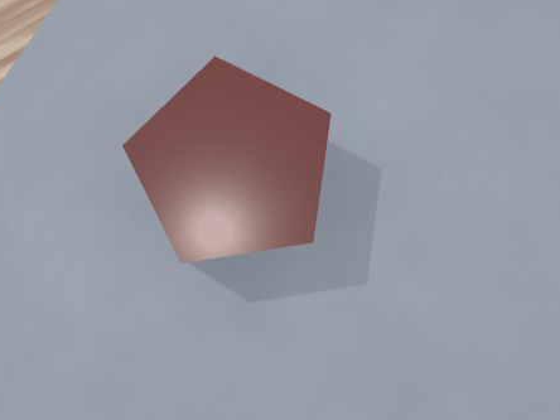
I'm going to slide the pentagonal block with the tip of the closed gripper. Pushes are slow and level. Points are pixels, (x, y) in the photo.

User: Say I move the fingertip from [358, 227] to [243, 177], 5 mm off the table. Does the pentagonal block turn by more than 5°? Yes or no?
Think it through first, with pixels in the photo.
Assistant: In the photo, it goes mostly left.
The center of mass is at [230, 169]. Projected to the push's height, it's at [229, 174].
The push's line passes through the center of mass.
Pushing left, through the center of mass, slides it with almost no turn.
Answer: No
